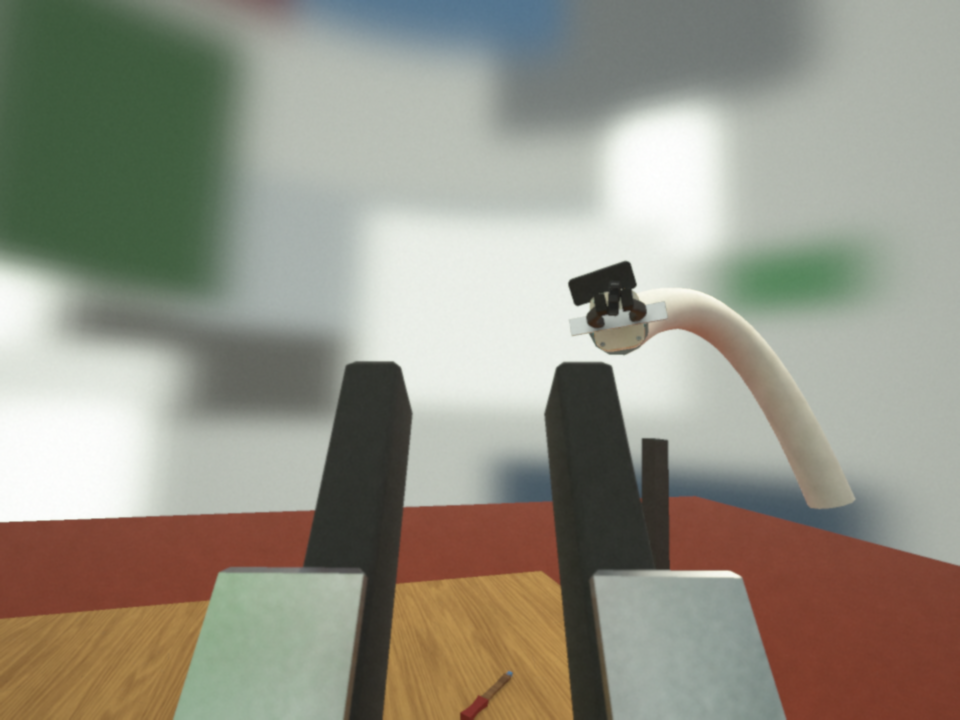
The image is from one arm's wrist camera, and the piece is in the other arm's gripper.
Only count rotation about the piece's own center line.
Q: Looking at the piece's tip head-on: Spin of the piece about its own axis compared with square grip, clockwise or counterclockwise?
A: Clockwise
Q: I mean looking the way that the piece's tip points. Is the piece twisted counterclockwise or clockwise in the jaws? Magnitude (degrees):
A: 13.3 degrees counterclockwise
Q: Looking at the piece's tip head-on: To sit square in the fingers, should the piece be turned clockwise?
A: No
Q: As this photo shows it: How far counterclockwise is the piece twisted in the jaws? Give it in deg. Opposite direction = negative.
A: -13.3
